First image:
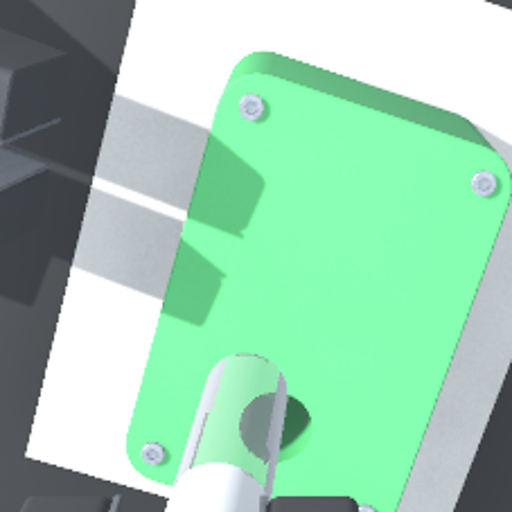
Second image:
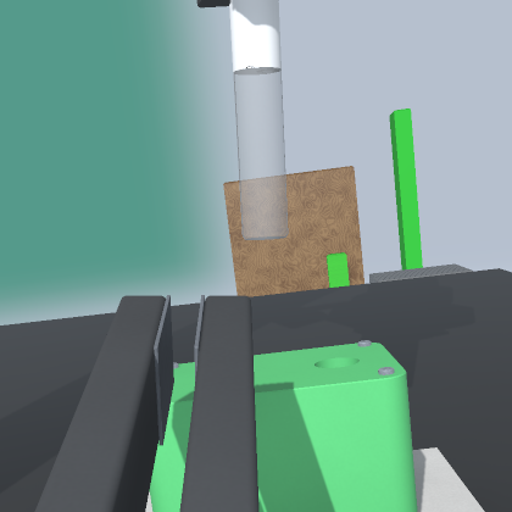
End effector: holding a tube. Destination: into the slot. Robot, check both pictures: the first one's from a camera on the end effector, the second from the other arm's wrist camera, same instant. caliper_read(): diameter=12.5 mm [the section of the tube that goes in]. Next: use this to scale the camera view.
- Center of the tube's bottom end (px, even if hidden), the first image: (246, 390)
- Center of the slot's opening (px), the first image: (275, 427)
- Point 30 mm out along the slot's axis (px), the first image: (273, 486)
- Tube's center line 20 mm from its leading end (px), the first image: (235, 440)
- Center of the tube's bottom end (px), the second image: (265, 238)
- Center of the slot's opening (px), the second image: (336, 362)
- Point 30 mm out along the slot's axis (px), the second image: (326, 260)
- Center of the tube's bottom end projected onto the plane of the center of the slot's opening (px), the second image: (281, 376)
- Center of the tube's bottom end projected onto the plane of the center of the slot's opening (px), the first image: (254, 326)

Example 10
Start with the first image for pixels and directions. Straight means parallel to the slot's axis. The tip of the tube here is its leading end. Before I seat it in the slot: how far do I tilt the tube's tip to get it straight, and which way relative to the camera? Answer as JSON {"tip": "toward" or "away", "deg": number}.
{"tip": "away", "deg": 3}

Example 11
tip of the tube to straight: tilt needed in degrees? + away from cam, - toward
+3°

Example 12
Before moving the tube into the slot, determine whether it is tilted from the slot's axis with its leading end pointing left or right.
Right

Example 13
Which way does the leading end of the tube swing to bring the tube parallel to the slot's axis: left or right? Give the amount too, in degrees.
3° left

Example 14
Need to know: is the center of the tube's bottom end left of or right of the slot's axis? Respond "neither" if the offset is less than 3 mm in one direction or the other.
Left

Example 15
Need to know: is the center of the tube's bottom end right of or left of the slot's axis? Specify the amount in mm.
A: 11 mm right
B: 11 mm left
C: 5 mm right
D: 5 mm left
D

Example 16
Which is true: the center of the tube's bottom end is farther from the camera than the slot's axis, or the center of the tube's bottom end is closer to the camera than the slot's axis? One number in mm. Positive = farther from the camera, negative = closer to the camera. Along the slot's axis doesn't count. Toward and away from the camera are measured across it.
-18

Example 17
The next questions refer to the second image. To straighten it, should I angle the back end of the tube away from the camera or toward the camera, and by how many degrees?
Away from the camera, 2 degrees

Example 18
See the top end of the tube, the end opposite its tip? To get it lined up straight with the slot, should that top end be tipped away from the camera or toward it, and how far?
Away from the camera, 2 degrees.
